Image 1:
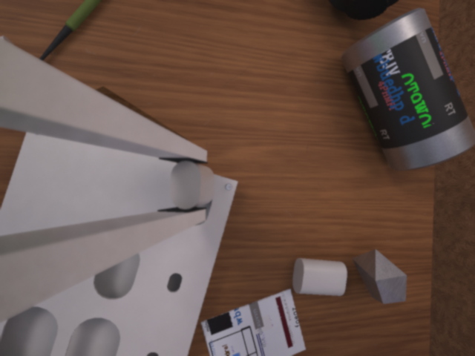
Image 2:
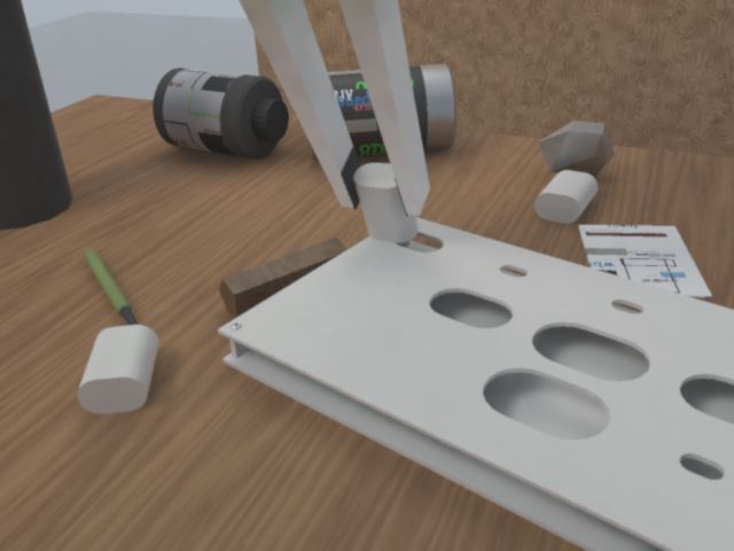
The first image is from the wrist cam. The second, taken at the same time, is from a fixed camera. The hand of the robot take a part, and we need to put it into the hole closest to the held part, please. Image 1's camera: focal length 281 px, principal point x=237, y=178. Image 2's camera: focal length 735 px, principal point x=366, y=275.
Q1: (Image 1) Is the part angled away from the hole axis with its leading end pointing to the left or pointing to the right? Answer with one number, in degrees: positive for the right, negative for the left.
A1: 19
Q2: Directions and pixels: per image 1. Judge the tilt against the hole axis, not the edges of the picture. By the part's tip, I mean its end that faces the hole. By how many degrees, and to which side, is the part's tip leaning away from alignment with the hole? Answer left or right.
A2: 19 degrees, right
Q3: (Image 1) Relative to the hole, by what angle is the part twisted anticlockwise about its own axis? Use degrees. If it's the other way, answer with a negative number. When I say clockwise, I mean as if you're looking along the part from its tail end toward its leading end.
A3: 15
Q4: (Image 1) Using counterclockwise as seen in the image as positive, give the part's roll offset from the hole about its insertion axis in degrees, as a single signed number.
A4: 15
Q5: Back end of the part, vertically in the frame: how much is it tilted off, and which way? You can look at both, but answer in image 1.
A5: 2°, up
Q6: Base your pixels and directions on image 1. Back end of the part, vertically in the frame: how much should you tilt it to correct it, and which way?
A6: 2°, down
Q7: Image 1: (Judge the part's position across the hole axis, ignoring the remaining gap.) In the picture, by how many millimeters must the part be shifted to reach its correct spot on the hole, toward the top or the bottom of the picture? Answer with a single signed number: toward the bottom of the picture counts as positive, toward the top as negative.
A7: +14.1 mm
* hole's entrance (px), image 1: x=197, y=206
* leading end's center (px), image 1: x=201, y=185
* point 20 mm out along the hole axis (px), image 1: x=199, y=209
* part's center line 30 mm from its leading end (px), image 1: x=188, y=185
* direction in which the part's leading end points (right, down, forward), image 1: [0.12, 0.03, 0.99]
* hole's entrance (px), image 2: x=418, y=241
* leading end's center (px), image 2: x=393, y=229
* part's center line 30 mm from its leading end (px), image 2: x=382, y=184
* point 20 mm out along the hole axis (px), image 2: x=418, y=204
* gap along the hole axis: 3.1 mm
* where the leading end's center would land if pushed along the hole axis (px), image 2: x=393, y=235
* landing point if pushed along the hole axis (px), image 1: x=201, y=185
